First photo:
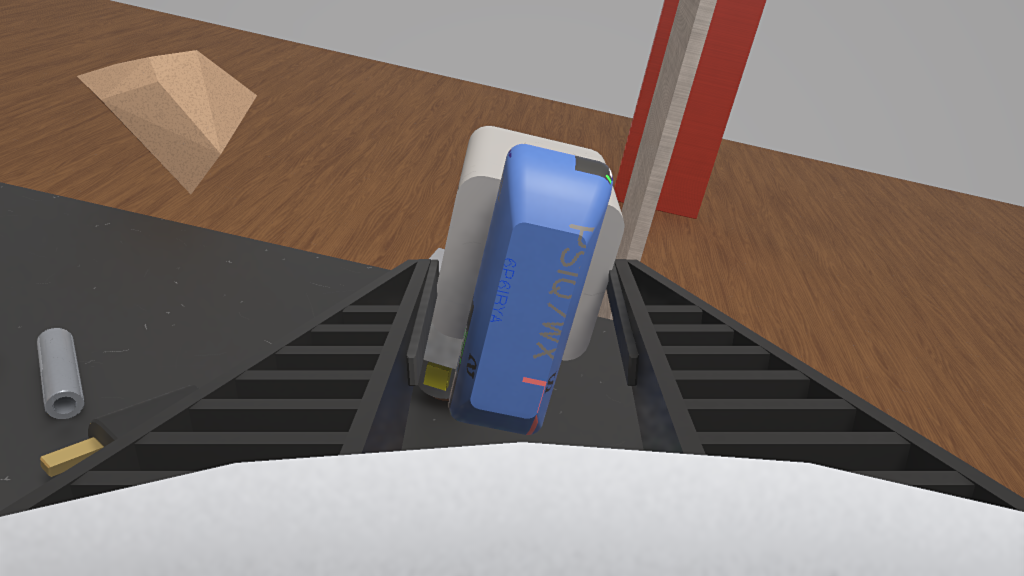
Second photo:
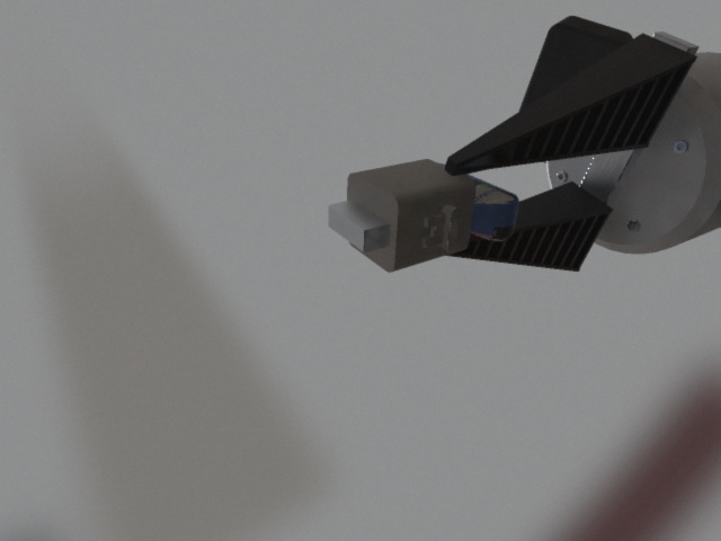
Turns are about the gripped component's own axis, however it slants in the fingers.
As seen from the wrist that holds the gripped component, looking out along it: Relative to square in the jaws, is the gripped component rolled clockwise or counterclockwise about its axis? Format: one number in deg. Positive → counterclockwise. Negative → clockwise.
-13
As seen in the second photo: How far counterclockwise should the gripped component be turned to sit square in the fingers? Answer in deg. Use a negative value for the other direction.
-13
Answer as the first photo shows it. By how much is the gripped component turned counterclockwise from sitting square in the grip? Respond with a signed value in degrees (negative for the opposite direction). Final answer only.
-13
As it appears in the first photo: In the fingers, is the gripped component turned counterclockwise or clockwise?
Clockwise
